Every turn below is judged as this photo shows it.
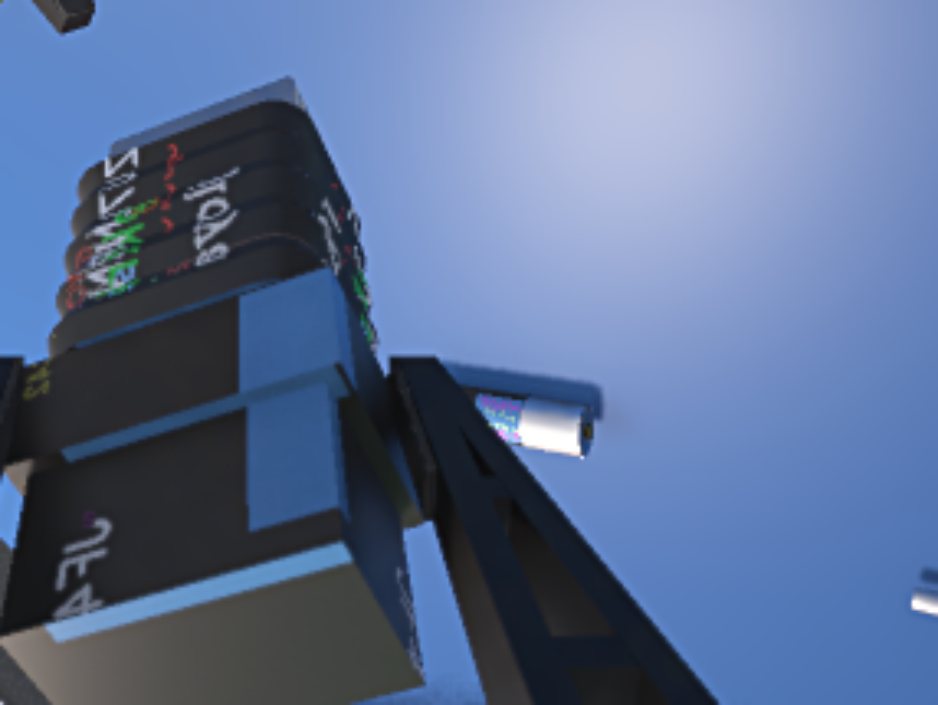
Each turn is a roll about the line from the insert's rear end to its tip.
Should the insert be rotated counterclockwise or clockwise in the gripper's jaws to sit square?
Clockwise
